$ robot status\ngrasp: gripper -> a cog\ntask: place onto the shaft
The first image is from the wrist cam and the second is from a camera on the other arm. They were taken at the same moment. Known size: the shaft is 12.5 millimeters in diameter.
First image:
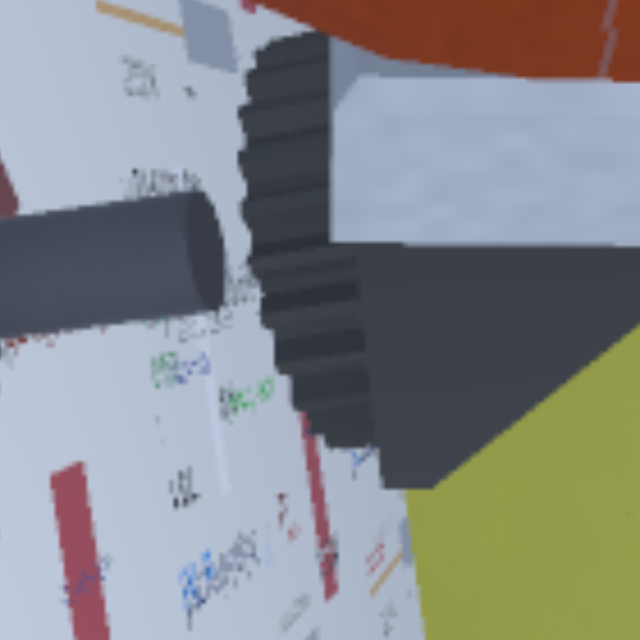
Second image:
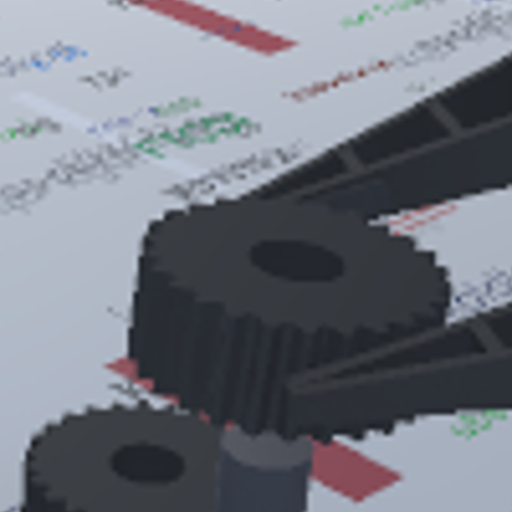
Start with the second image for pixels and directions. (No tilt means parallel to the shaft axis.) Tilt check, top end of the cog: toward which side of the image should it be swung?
Left
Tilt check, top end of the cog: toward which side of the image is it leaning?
Right
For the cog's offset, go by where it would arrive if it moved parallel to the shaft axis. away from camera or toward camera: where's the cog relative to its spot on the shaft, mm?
away from camera, 1.7 mm
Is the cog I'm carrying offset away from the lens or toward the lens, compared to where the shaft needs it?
It's offset away from the lens.
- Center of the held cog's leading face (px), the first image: [312, 245]
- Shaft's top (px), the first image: [207, 250]
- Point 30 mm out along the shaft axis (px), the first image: [500, 209]
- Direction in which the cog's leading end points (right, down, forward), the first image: [-0.96, 0.15, 0.25]
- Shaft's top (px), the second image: [267, 444]
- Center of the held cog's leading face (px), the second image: [277, 365]
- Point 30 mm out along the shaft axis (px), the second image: [292, 245]
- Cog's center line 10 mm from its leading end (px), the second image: [290, 299]
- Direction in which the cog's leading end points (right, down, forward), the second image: [-0.10, 0.88, 0.47]
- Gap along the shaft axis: 11.3 mm
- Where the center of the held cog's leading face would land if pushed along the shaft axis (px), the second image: [269, 438]
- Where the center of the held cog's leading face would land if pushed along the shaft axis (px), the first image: [204, 260]
